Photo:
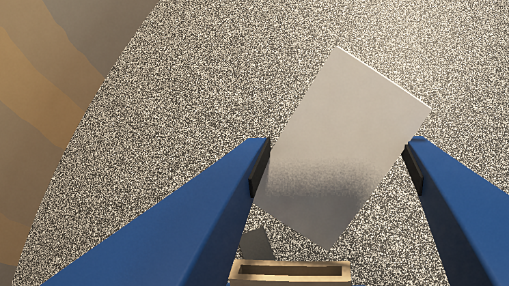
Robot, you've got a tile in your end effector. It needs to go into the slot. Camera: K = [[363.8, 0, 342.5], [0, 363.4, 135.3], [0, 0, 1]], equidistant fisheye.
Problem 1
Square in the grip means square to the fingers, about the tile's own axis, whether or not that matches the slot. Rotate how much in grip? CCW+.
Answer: +9°
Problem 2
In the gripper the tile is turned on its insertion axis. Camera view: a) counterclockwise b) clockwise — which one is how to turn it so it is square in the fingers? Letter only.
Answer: a
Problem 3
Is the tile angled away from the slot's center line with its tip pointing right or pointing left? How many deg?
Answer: 33° left
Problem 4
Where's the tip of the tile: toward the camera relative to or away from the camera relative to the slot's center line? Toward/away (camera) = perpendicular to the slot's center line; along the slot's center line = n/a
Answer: away
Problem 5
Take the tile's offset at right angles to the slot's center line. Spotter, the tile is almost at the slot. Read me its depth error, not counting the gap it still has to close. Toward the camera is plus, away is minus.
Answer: -7 mm
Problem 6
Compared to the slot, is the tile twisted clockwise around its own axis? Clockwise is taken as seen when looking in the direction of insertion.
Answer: yes
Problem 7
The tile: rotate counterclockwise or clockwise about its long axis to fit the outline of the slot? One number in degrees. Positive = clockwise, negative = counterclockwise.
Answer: -10
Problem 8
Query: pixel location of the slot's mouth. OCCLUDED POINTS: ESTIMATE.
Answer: [289, 270]
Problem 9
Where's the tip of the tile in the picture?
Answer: [286, 223]
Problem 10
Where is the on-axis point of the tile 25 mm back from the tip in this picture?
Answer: [329, 159]
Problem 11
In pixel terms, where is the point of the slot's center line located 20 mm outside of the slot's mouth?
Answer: [284, 217]
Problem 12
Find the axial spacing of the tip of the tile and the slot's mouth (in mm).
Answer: 13
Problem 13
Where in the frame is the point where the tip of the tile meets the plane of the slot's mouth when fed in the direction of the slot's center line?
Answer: [290, 255]
